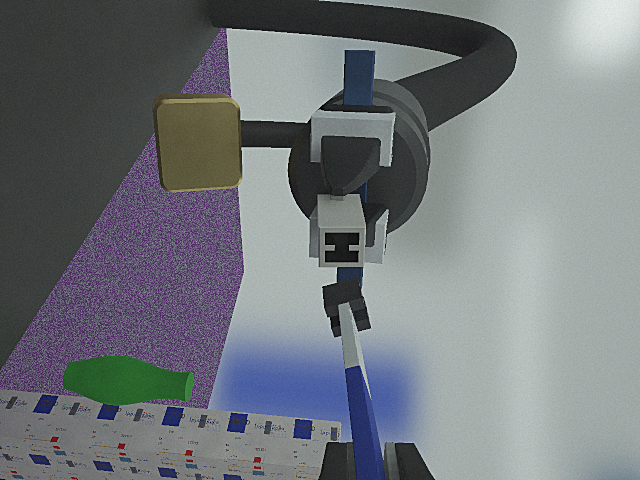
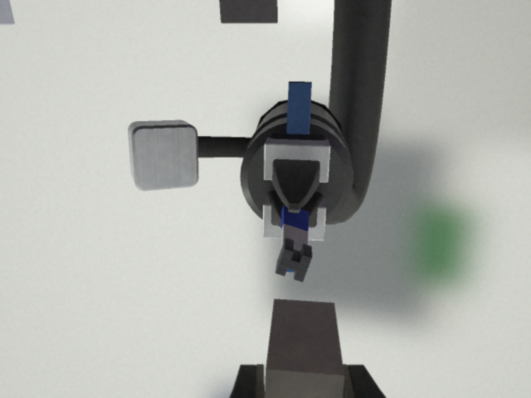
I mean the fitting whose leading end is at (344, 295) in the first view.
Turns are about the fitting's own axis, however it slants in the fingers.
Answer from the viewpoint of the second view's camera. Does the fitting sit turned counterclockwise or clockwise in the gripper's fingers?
clockwise
